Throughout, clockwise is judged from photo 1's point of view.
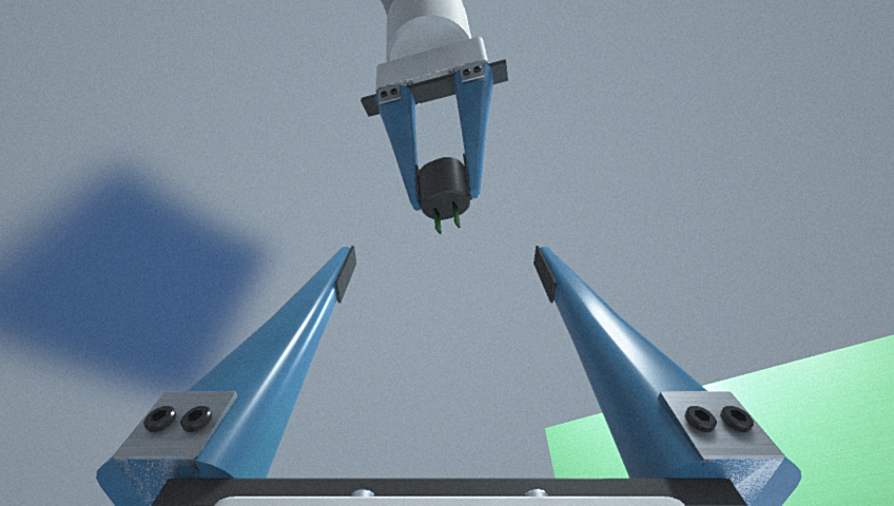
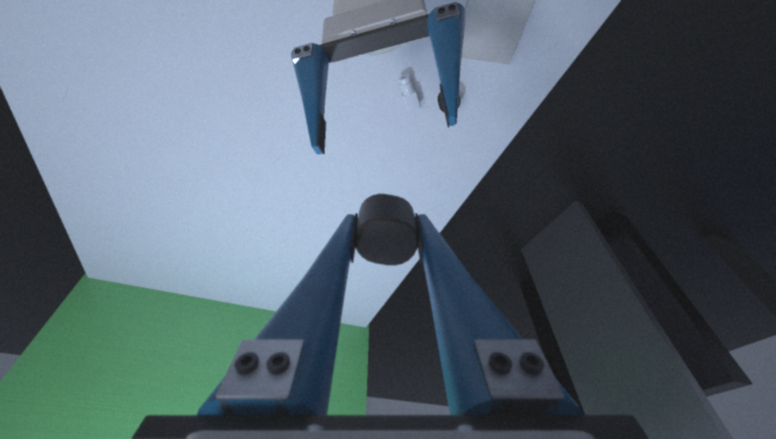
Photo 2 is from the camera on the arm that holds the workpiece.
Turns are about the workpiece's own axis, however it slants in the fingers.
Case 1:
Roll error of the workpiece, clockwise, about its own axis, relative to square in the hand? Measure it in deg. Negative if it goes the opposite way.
-11
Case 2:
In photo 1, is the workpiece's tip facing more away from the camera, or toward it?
toward
